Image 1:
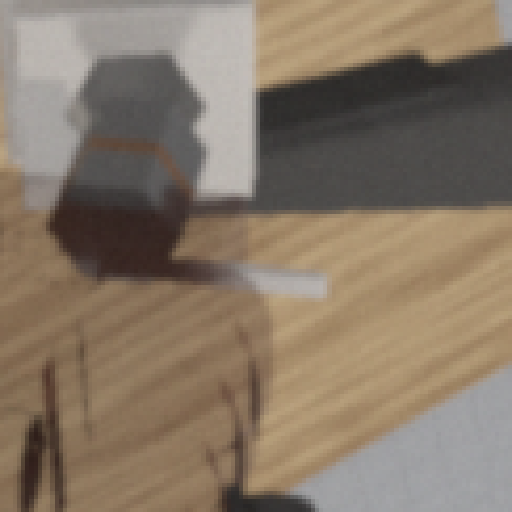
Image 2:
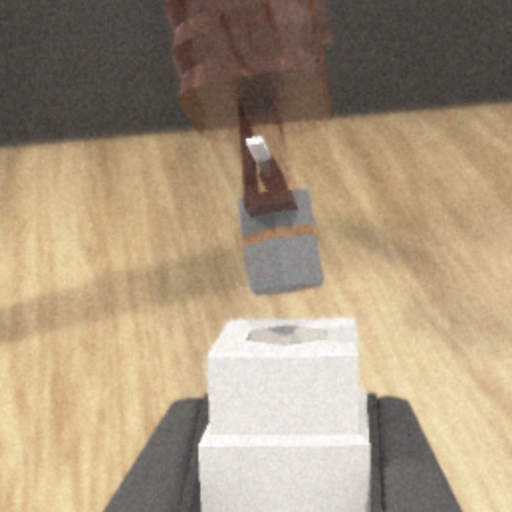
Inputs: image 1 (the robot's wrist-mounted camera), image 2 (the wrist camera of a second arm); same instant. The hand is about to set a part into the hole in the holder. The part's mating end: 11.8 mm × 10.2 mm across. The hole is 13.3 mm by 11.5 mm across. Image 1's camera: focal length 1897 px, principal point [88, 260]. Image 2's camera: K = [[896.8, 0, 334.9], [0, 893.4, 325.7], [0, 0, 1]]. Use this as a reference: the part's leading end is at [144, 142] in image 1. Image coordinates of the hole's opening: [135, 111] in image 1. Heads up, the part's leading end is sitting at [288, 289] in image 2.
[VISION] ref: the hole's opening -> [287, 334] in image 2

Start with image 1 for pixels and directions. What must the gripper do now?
Tilt the part's tail end 17° right and 7° toward the camera, pivoting on its tip. Then guide it straight in.
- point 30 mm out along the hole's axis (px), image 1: [160, 281]
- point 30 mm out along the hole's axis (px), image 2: [282, 124]
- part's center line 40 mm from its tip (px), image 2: [247, 21]
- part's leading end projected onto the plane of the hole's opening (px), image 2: [289, 335]
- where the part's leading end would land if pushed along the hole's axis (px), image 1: [139, 107]
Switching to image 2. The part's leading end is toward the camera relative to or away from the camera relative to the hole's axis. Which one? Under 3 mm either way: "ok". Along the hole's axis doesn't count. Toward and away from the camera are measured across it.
ok
